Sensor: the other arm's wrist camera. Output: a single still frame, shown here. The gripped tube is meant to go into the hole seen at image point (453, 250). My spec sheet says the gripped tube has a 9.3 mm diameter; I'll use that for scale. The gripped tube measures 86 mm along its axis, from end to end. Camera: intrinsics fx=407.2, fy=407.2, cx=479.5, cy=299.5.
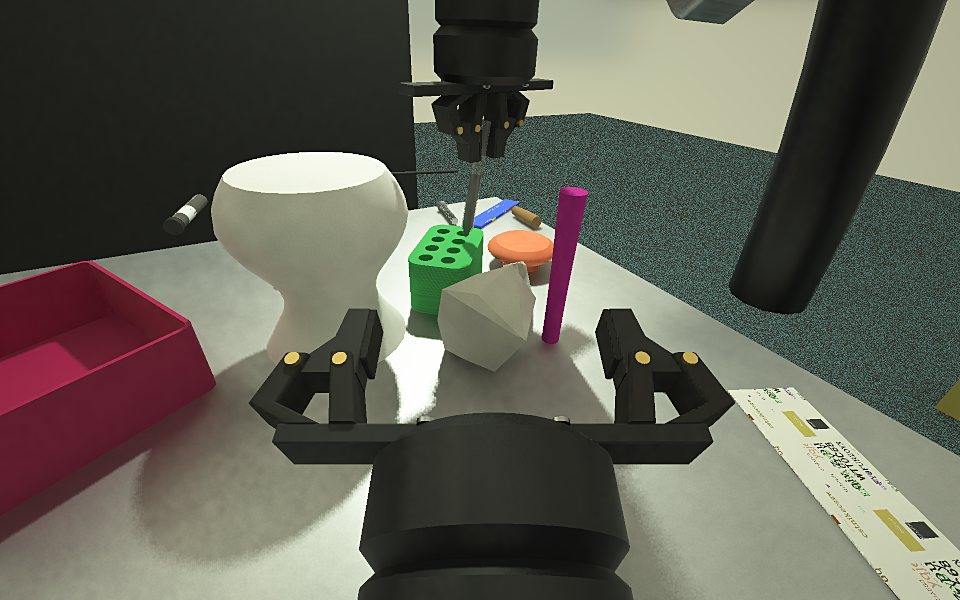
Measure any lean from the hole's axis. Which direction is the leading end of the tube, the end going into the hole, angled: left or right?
left
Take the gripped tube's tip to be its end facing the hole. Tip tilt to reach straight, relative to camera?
7° away from the camera.
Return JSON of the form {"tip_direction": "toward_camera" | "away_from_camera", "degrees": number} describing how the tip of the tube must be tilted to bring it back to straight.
{"tip_direction": "away_from_camera", "degrees": 7}
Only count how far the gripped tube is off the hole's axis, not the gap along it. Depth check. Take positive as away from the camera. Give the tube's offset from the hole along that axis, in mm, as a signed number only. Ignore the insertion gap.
+16.9
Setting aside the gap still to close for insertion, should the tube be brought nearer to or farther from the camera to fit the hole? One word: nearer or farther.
nearer
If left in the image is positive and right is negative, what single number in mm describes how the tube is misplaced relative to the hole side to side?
-9.3 mm
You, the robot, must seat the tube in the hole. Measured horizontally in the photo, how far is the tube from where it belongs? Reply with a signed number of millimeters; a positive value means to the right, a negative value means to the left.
+9.3 mm
